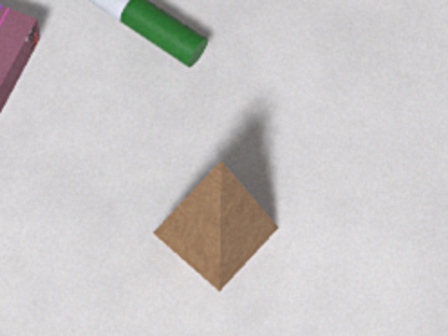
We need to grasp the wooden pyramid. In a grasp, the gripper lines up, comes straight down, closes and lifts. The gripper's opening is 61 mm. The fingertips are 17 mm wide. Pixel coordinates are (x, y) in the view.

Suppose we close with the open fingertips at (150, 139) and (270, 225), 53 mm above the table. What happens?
It's held firmly, and lifts cleanly.
